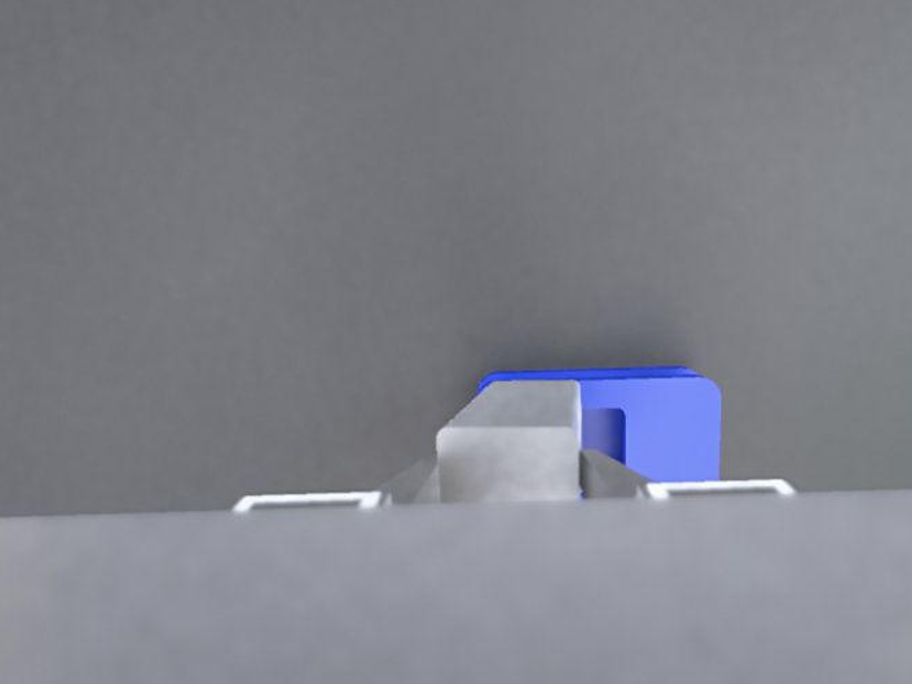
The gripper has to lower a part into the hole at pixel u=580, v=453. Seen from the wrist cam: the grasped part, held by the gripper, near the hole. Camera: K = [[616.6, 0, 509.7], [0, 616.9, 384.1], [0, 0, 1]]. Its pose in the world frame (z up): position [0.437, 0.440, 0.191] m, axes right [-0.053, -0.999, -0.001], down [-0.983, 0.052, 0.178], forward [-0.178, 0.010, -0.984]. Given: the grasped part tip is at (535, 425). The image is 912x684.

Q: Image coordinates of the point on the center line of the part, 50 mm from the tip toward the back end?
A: (515, 477)

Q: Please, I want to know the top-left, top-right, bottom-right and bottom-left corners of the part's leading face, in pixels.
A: (488, 381), (580, 380), (581, 470), (491, 469)

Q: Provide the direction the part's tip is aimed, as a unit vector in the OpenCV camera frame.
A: [0.12, -0.14, 0.98]

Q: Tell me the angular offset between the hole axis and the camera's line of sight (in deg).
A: 18°

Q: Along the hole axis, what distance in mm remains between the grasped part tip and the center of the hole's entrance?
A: 3 mm

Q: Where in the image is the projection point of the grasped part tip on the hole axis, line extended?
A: (581, 456)

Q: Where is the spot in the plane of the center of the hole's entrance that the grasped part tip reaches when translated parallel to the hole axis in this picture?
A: (534, 423)

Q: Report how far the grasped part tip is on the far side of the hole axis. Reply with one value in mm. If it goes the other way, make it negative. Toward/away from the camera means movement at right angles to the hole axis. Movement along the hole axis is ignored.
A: -12

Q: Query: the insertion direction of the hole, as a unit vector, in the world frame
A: [0.00, 0.00, -1.00]

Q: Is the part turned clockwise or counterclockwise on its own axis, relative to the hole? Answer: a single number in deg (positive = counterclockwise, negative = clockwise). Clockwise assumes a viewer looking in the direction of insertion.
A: 0

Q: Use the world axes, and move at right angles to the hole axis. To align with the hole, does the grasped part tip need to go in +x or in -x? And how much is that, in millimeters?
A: -x, 9 mm

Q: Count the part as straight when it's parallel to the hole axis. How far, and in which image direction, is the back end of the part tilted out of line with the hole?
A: 6° to the left

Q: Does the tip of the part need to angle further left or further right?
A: Further left

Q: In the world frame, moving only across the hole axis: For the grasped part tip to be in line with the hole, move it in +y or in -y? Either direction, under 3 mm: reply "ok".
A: -y

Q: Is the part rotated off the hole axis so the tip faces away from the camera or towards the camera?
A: away

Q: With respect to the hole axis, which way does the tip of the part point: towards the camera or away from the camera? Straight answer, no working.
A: away
